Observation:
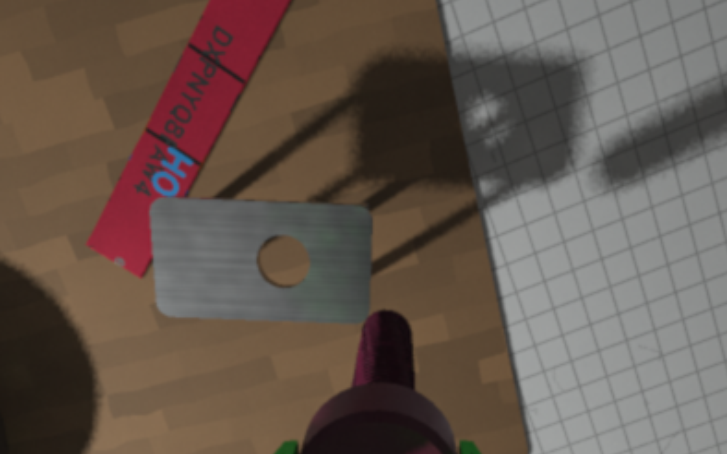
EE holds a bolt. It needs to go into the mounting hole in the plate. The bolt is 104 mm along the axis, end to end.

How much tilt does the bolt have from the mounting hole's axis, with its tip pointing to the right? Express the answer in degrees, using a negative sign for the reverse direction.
0
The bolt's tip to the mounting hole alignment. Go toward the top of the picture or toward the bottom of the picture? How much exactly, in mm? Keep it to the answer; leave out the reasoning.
up, 21 mm
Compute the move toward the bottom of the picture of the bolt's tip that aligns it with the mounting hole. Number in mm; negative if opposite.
-21
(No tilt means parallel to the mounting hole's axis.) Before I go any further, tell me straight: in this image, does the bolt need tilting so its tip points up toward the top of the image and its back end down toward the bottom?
No
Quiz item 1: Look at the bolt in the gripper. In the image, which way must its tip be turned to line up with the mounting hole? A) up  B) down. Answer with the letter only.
B
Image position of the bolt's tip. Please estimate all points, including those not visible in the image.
(386, 333)
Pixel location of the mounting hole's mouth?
(283, 261)
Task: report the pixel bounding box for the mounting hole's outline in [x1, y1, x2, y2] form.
[256, 235, 309, 288]
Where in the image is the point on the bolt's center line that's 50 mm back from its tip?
(383, 388)
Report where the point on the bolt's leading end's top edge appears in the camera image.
(386, 310)
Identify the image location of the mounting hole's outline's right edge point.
(309, 261)
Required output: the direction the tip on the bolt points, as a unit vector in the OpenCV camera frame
[0.00, -0.36, 0.93]
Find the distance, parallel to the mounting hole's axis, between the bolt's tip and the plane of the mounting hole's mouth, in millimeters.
Can't tell exactly from nearly end-on: about 1 to 26 mm. A side view would help.
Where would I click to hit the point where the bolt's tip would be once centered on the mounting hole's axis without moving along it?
(279, 265)
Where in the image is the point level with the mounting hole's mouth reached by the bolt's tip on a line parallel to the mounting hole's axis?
(387, 328)
